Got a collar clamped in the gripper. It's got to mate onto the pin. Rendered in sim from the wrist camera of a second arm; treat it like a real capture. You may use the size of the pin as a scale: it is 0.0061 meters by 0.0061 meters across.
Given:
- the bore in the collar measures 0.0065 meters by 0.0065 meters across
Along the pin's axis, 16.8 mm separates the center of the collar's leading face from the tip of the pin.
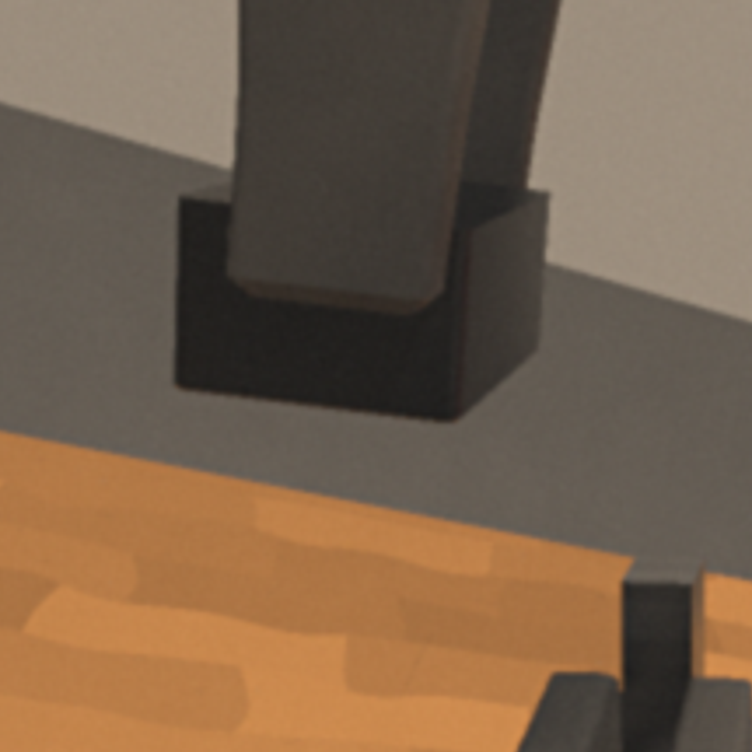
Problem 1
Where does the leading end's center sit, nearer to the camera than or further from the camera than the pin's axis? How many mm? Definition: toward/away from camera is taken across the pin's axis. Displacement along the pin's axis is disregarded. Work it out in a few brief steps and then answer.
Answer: Leading end at (373, 367), pin at (663, 569)
Gap along the axis ≈ 16.8 mm
Pushed straight on, it lands at (377, 554)
Its miss has a component of 36.9 px further from the camera
Scale that way ≈ 4.05 px/mm
Offset = 36.9 / 4.05 = 9.1 mm
Answer: Further, 9.1 mm

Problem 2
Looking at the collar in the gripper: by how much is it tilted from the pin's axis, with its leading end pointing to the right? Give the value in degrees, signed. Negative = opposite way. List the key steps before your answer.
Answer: Leading end at (373, 367)
10 mm back along its center line: (379, 256)
If it were straight, that would be at (370, 254)
The difference has a component of 9.5 px to the right
At about 12.19 px/mm, that's 9.5 / 12.19 = 0.8 mm
Its tail end leans asin(0.8 / 10) = 5° that way, so its leading end points to the left
Answer: -5

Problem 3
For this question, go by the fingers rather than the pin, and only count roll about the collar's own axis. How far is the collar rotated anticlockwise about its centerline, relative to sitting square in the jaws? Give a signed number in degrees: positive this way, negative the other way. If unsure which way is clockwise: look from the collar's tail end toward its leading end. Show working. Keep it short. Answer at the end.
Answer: Across its leading end, its midline runs from (244, 351) to (503, 384)
Square in the fingers, that would run from (237, 355) to (507, 379)
So it's rolled about 6° clockwise
Answer: -6

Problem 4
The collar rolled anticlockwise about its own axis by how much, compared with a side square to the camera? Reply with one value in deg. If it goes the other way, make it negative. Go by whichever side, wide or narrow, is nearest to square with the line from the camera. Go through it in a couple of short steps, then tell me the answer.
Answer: Across its leading end, its midline runs from (244, 351) to (503, 384)
Square to the camera, that would run from (227, 366) to (509, 368)
So it's rolled about 23° clockwise
Answer: -23

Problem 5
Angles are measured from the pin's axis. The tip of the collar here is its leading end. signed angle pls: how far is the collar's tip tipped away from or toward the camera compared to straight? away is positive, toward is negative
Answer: +5°

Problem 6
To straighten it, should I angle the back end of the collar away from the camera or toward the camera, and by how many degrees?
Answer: Away from the camera, 5 degrees

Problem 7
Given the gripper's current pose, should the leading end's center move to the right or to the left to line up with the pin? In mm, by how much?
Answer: Right, 24.4 mm

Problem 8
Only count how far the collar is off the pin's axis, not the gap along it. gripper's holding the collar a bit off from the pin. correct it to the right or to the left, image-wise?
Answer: to the right

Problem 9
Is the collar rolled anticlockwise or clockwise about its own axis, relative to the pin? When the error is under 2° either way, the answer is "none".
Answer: none
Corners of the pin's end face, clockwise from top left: (636, 555), (704, 557), (693, 583), (620, 581)
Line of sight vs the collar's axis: 73°
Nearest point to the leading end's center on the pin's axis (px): (663, 377)
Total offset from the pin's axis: 26.0 mm
